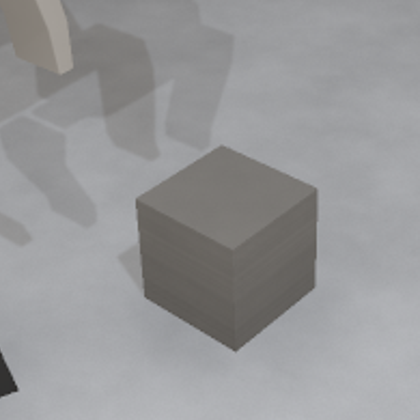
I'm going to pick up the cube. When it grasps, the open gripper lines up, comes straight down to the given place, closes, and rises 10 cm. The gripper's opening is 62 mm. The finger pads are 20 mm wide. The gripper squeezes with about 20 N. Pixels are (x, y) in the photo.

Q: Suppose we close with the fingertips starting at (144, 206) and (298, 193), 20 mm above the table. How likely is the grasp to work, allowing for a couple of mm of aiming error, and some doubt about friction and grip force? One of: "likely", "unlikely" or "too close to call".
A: unlikely
